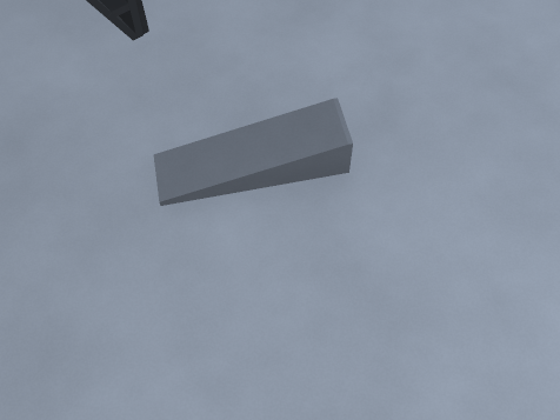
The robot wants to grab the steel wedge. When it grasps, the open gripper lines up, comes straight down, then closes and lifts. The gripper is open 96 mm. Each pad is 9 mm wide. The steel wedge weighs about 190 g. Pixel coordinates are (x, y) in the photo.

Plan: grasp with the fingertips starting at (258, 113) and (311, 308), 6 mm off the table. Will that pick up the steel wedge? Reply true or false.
true
